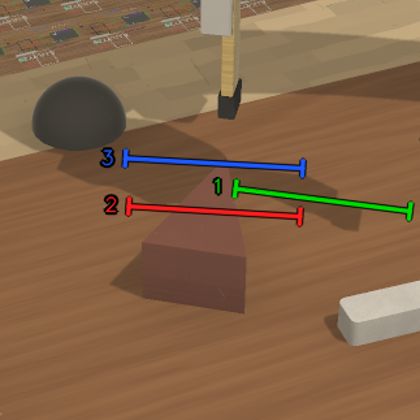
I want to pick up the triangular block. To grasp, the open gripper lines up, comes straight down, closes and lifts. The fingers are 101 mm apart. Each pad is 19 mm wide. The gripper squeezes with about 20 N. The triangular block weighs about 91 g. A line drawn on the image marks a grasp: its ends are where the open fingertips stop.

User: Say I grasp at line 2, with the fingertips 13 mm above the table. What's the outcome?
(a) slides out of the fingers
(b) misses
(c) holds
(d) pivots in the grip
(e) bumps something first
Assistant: c
